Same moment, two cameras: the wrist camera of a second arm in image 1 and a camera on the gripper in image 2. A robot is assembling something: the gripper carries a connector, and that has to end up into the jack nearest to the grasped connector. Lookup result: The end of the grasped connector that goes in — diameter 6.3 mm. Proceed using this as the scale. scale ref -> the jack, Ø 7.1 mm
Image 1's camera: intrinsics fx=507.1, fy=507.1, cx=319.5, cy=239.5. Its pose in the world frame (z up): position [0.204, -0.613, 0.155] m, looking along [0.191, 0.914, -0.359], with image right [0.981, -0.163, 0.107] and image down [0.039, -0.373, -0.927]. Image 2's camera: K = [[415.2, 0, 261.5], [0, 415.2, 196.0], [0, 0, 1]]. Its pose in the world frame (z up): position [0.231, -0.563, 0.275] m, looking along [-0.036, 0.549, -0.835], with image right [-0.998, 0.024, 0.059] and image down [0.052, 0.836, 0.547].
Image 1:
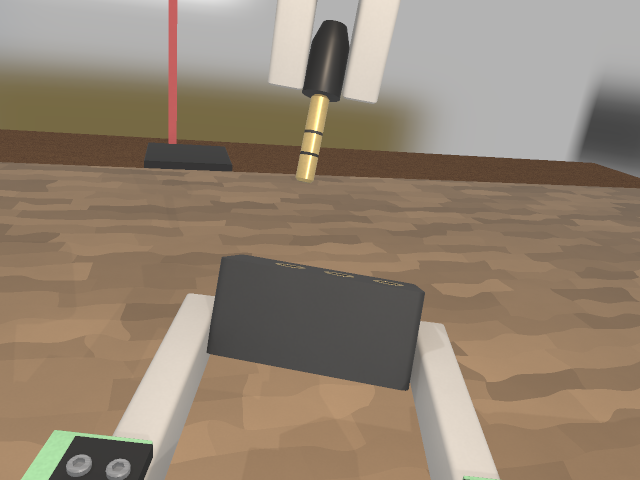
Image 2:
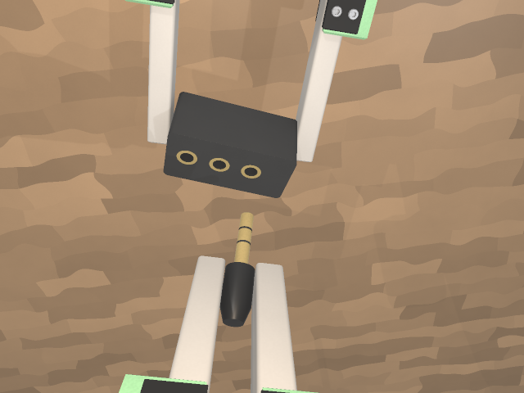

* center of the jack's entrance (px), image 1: (290, 265)
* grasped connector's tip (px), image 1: (303, 182)
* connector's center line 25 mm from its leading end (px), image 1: (318, 110)
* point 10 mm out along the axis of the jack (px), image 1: (295, 237)
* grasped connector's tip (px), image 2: (247, 214)
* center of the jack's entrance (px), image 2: (251, 171)
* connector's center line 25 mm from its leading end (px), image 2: (241, 259)
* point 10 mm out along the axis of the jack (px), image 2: (249, 186)
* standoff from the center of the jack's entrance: 29.4 mm
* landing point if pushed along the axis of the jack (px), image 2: (252, 168)
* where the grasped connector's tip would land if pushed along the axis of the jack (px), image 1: (289, 266)
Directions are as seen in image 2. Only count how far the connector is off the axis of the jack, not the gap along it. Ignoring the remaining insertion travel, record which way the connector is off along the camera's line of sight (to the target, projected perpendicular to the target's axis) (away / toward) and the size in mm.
Toward, 2.4 mm
